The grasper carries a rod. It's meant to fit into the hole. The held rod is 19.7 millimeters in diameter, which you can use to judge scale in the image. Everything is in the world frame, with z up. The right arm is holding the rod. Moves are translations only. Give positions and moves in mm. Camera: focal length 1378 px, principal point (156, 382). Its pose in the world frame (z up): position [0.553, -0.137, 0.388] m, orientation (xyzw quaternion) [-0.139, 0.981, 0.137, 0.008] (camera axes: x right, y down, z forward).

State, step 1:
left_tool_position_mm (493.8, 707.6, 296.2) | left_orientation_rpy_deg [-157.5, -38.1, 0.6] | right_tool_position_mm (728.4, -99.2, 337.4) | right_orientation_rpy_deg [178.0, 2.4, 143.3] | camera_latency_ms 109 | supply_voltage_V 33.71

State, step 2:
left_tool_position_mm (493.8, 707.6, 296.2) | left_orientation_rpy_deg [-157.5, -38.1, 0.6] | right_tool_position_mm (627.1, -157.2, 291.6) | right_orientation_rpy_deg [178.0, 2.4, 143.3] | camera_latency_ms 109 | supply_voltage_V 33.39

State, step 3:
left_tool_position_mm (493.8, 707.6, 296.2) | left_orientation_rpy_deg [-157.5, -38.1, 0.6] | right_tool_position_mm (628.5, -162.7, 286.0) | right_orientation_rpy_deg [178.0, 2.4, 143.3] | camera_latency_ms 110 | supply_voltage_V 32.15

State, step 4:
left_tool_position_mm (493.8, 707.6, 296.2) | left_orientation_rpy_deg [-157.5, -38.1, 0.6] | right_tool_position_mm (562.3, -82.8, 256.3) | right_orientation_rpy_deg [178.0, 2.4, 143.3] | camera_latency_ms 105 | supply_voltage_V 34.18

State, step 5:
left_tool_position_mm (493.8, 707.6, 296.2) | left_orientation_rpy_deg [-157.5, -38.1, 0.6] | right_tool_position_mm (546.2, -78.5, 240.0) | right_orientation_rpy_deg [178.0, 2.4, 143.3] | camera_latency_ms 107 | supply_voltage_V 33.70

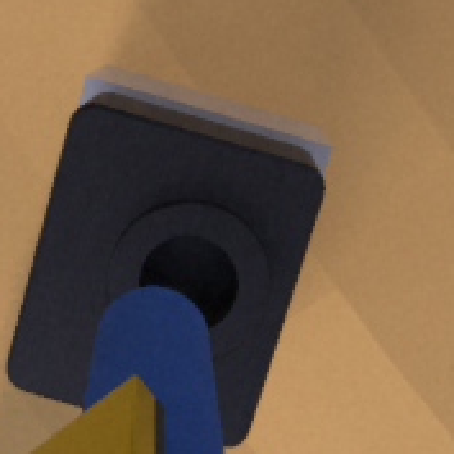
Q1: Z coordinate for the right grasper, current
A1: 240.0 mm

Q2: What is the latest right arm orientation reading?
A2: [178.0, 2.4, 143.3]

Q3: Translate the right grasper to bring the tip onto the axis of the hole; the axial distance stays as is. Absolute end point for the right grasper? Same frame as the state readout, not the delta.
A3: (541.5, -78.5, 240.0)
